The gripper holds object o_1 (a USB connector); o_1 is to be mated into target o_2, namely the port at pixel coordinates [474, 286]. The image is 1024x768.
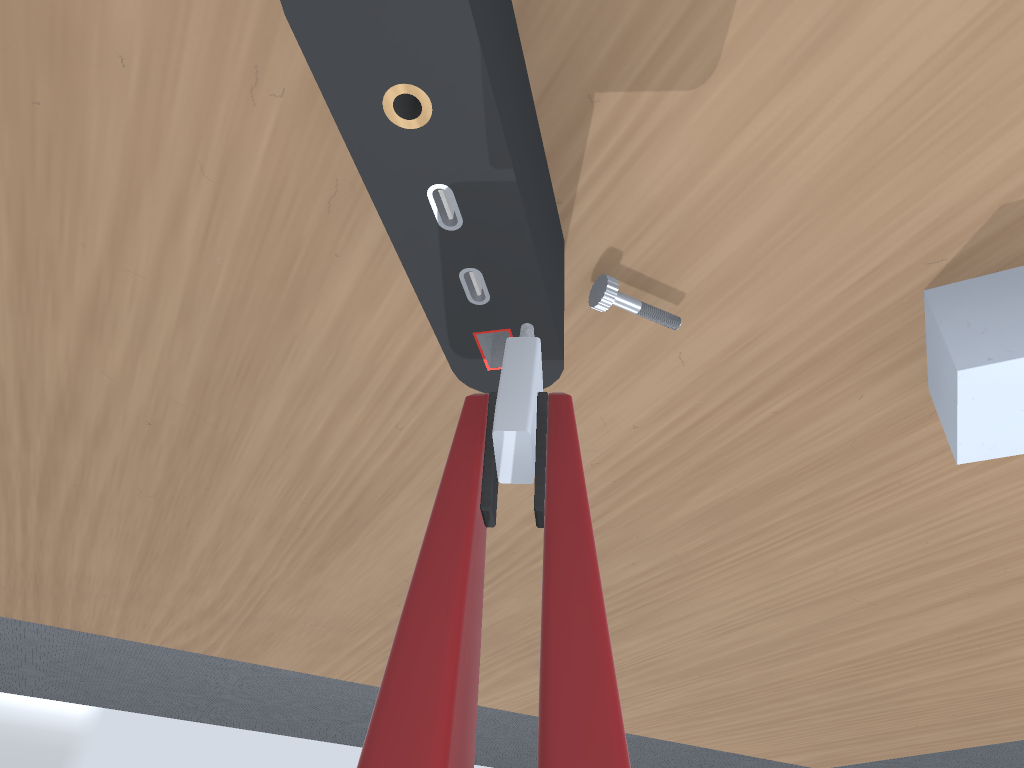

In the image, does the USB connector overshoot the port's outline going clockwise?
Yes.

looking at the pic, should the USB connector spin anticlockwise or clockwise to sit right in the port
anticlockwise

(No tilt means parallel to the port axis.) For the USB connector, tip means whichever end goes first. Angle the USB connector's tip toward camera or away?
toward

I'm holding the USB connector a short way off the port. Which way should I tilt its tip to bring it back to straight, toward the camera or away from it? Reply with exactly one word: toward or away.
toward

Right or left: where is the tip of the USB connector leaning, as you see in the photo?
right

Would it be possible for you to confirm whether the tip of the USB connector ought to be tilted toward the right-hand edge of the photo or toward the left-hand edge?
It ought to be tilted toward the left-hand edge.

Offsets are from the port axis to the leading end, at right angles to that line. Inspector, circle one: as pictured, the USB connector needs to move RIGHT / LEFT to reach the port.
Left

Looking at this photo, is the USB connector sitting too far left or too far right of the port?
It's sitting too far right.

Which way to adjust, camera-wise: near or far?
Near.

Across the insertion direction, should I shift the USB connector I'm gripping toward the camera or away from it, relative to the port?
I should shift it toward the camera.

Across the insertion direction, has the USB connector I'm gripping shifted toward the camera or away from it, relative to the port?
It has shifted away from the camera.
